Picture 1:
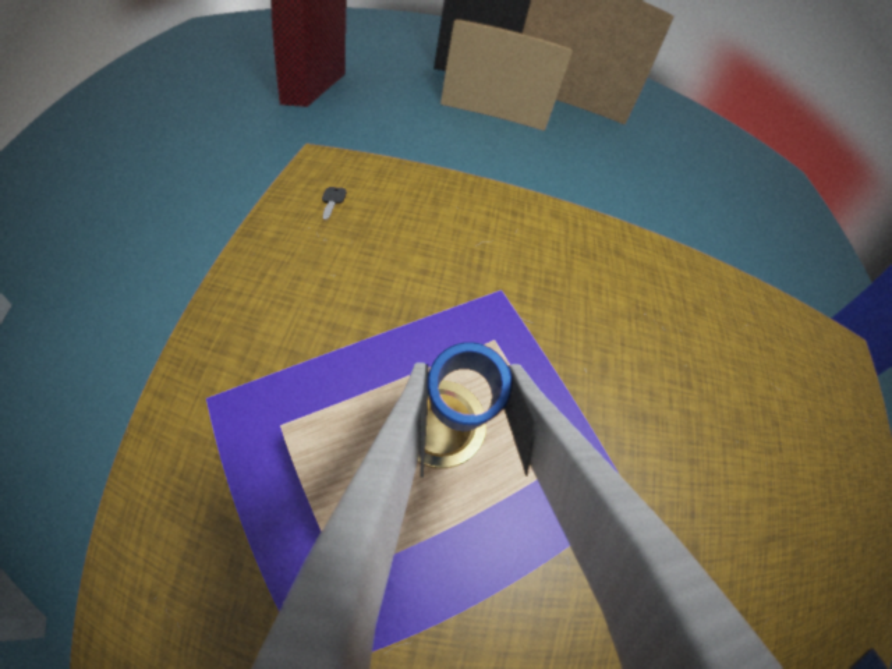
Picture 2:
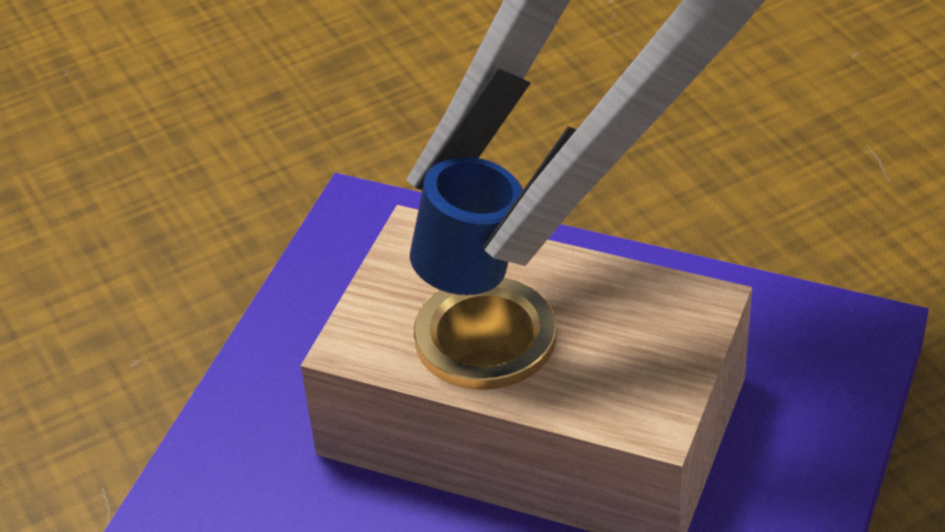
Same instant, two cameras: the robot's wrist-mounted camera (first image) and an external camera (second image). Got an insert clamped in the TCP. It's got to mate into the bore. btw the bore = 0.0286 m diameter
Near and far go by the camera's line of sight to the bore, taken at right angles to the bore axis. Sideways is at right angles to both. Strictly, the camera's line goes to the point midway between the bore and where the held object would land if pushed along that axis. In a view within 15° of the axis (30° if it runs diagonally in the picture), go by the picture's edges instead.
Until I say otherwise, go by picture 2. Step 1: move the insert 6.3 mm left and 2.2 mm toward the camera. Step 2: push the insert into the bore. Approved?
No. That move goes the wrong way. Tilt the insert's rear end 13° left, pivoting on its lower end. Shift the insert 6.3 mm right and 2.2 mm toward the camera. Then push it straight in.
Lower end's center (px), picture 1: (464, 395)
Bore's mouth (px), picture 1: (441, 422)
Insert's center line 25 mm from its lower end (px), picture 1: (469, 383)
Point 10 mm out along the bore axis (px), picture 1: (444, 415)
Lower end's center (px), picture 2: (458, 260)
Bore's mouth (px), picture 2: (484, 325)
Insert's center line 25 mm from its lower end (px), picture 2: (473, 194)
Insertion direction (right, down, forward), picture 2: [0.05, 0.71, 0.70]
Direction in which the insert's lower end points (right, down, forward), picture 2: [-0.17, 0.73, 0.67]
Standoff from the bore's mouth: 25.4 mm
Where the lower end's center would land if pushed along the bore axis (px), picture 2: (463, 322)
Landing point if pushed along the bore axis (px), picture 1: (453, 415)
